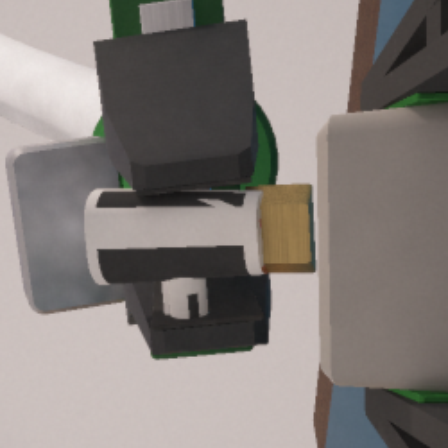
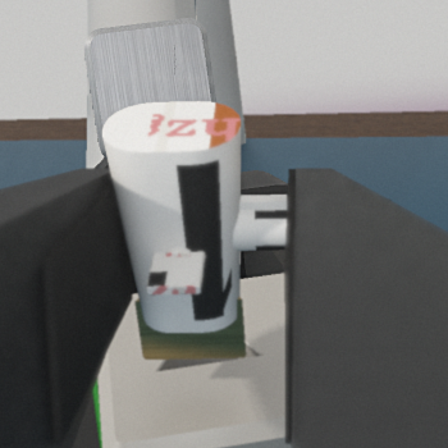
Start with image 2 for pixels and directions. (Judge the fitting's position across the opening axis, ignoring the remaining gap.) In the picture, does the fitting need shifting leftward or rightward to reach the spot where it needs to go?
It needs shifting rightward.

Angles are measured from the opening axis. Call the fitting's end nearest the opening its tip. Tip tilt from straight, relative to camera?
5° toward the camera.

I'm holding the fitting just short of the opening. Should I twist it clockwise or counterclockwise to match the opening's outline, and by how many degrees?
Counterclockwise, 12 degrees.

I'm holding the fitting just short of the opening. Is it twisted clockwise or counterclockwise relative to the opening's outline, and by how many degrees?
Clockwise, 12 degrees.

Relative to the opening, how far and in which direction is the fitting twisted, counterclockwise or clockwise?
It's twisted 12° clockwise.

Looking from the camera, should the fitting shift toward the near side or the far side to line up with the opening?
Far side
